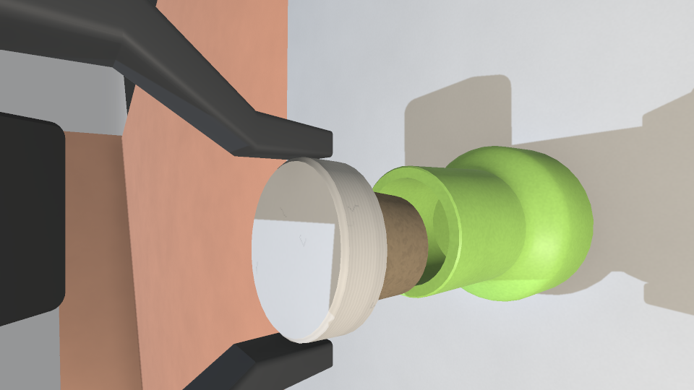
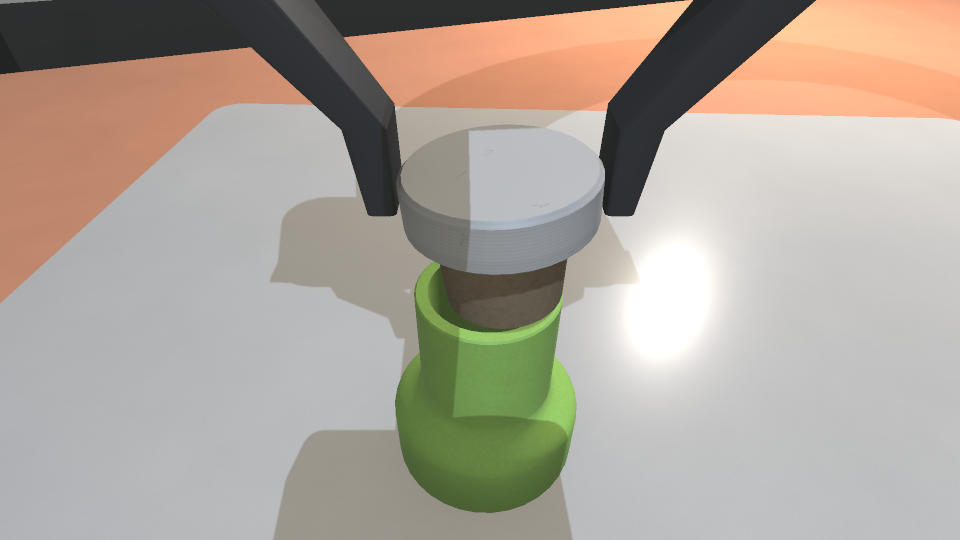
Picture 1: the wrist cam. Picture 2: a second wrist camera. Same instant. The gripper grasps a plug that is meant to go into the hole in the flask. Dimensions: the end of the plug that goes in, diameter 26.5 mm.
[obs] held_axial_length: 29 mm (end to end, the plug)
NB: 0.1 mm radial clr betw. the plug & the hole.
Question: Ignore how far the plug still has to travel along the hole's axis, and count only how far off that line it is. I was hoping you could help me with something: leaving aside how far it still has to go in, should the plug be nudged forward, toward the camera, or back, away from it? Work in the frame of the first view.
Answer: forward
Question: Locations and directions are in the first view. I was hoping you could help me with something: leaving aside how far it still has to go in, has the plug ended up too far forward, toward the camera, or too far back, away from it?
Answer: back
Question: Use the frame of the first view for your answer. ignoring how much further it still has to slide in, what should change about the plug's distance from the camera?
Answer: make it closer
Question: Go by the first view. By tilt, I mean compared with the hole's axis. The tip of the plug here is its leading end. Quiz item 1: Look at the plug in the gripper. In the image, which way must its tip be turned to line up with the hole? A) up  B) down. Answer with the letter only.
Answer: A
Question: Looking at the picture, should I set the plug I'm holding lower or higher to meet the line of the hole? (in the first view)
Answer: higher
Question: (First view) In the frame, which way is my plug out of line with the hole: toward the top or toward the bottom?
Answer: bottom
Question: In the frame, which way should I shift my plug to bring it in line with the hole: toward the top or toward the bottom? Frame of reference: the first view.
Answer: top
